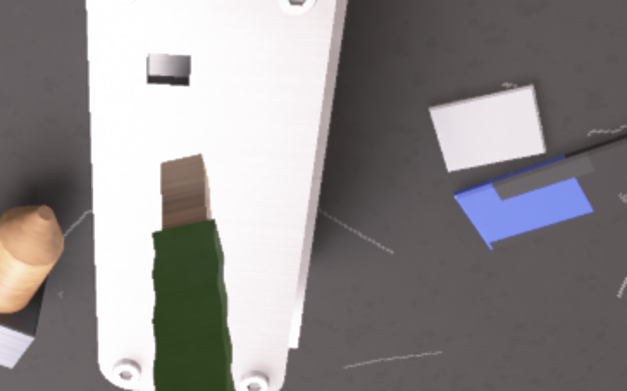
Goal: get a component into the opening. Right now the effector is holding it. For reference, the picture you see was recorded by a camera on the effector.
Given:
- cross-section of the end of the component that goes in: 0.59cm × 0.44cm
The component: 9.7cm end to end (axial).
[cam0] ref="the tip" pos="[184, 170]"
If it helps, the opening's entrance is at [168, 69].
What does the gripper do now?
Swing the component's tail end 7 degrees left, pivoting on its tip. Turn it 15 degrees clockwise, as seen from its tail end. Shift the component 5 mm left and 2 mm closer to the camera. Then slide it straight in.
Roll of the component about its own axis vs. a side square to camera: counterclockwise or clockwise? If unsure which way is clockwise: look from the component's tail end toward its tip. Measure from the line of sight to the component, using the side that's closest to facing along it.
counterclockwise
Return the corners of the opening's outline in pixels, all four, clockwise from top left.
[146, 52], [191, 55], [190, 87], [146, 84]
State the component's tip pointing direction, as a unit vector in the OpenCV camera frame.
[0.01, -0.70, 0.71]
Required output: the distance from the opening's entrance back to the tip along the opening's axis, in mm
23 mm
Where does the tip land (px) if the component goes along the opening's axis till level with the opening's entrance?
[200, 87]
